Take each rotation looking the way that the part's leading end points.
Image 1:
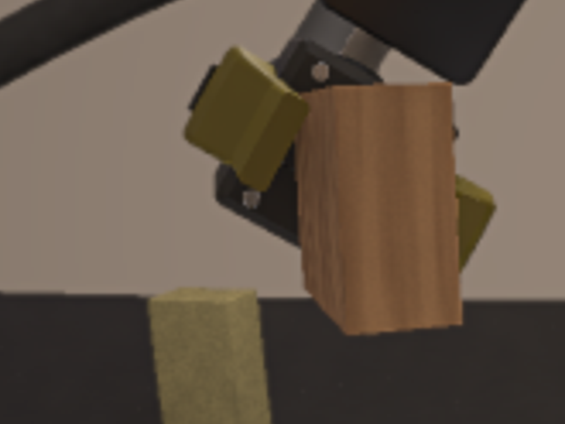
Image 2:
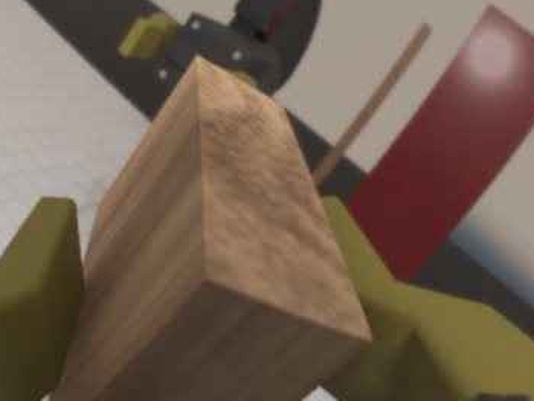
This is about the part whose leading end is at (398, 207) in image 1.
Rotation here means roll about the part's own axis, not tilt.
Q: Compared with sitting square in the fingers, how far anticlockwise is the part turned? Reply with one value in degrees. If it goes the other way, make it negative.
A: -32
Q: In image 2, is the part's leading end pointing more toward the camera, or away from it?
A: Away
